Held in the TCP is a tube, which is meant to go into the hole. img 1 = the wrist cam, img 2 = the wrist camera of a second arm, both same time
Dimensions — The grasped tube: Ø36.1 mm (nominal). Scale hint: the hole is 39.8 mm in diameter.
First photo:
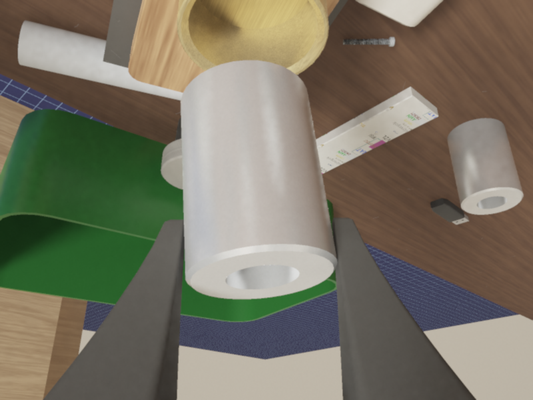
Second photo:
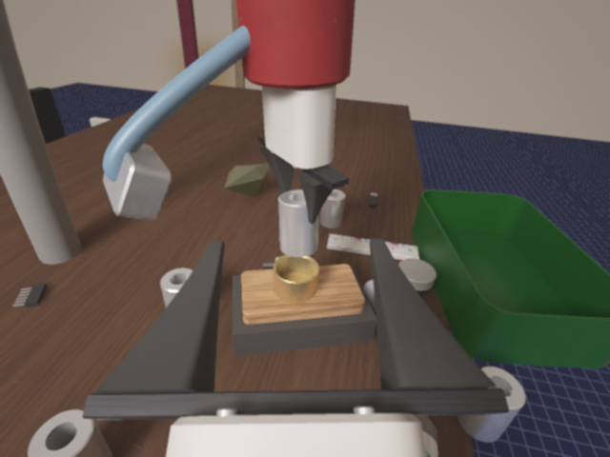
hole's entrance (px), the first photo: (253, 35)
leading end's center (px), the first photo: (245, 105)
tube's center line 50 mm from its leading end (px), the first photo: (262, 273)
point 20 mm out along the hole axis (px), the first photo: (252, 86)
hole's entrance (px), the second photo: (296, 267)
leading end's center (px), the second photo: (299, 246)
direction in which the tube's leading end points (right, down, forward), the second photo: [-0.01, 0.88, 0.48]
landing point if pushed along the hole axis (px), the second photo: (297, 268)
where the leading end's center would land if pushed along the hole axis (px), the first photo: (246, 37)

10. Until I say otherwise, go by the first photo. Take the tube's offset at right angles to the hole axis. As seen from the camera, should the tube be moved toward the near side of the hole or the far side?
near

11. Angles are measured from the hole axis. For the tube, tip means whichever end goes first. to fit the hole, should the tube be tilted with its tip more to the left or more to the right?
right

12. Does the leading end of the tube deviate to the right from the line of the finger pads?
no
